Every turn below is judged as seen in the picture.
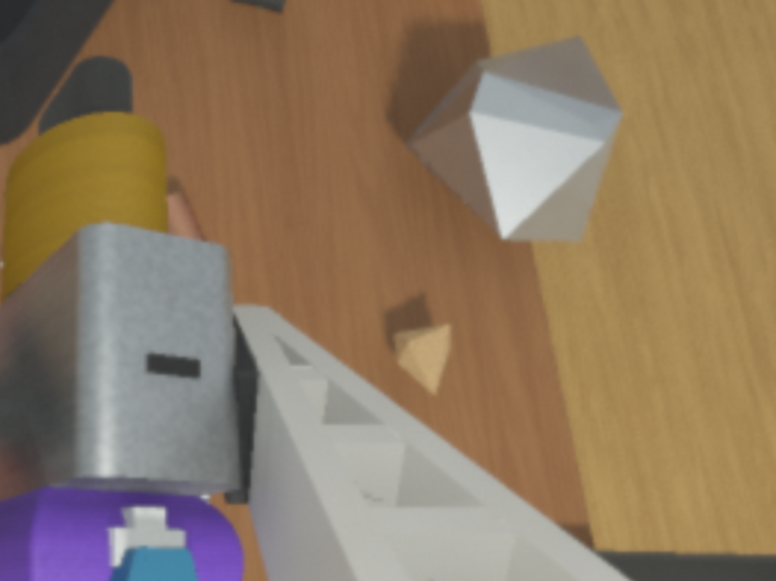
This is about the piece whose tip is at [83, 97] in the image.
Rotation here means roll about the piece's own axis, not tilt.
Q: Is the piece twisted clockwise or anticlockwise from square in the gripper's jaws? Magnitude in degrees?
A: clockwise, 24°
